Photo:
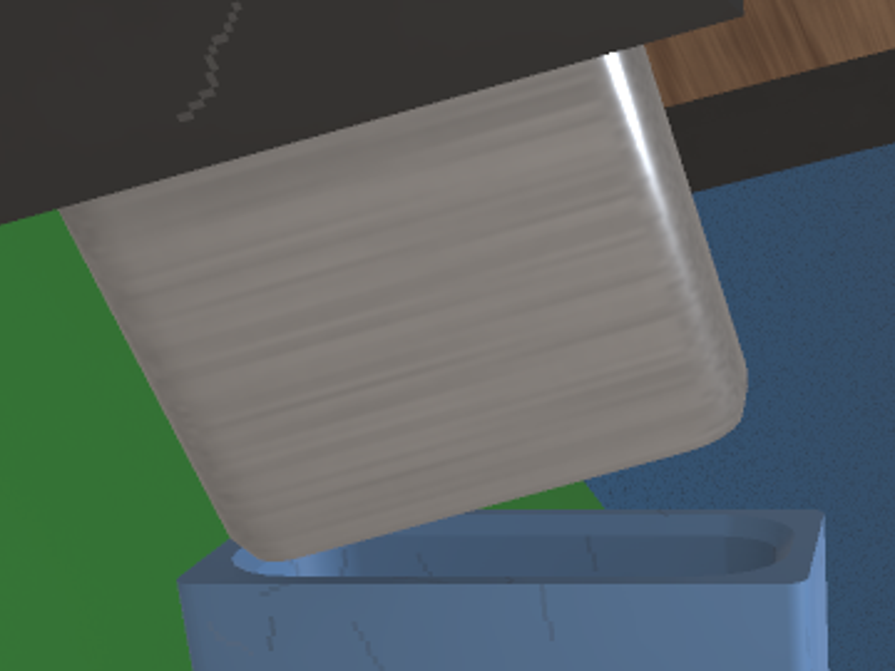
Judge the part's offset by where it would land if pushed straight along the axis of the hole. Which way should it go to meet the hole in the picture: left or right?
Right

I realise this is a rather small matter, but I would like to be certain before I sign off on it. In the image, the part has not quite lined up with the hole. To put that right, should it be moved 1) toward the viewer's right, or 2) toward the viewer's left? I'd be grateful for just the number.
1

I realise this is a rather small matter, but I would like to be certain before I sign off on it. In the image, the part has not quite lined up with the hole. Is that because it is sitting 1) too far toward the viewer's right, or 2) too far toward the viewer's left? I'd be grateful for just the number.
2

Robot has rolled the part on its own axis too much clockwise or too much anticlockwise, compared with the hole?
anticlockwise

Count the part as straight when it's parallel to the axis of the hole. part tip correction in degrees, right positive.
-15.8

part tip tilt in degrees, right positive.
15.8

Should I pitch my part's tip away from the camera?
No.

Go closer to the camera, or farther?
Farther.
